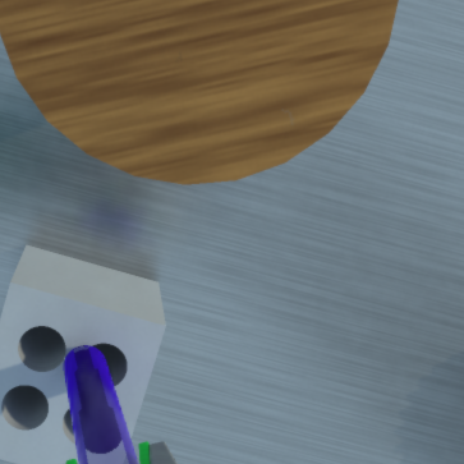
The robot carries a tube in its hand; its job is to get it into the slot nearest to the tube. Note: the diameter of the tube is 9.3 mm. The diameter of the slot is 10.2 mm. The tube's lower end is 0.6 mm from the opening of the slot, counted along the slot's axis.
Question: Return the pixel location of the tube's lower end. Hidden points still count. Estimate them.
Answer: (84, 365)
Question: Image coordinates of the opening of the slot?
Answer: (103, 366)
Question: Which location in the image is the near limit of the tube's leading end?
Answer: (86, 346)
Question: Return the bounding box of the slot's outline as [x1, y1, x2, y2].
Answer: [79, 343, 127, 388]
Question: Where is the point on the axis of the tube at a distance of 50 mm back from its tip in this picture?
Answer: (103, 445)
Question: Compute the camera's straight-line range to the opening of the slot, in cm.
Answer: 23.2 cm
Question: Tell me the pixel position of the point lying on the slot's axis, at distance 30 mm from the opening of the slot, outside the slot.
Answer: (101, 415)
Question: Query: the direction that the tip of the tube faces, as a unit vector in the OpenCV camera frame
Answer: [-0.09, -0.17, 0.98]
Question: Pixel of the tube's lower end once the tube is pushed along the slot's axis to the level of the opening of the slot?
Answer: (84, 364)
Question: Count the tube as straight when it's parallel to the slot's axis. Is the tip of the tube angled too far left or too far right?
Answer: Too far left
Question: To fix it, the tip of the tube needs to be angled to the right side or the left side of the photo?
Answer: It needs to be angled to the right side.
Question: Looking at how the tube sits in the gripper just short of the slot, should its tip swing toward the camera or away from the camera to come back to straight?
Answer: Its tip should swing 2° toward the camera.
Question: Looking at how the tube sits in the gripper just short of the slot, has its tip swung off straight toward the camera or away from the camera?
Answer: Its tip has swung 2° away from the camera.
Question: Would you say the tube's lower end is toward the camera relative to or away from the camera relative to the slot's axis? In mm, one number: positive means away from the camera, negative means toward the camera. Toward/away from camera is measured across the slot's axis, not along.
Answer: -0.1
